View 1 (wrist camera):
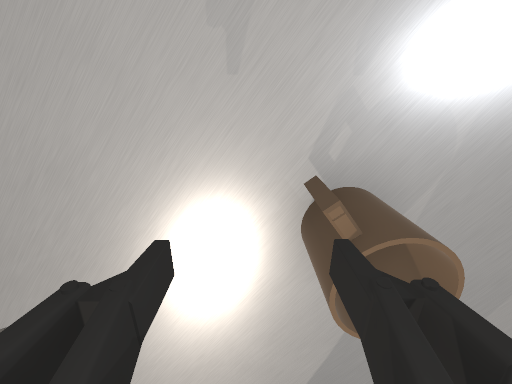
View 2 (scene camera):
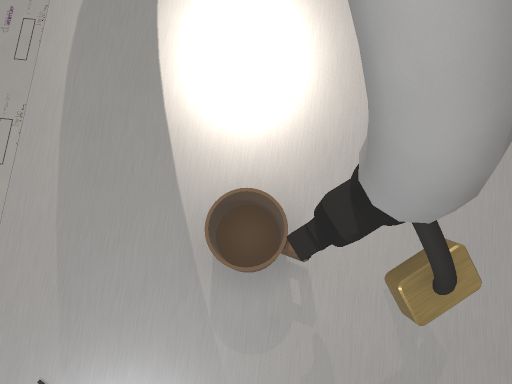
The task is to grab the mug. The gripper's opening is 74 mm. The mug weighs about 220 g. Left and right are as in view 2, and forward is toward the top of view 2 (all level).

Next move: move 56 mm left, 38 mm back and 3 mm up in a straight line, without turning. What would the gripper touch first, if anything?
Nothing
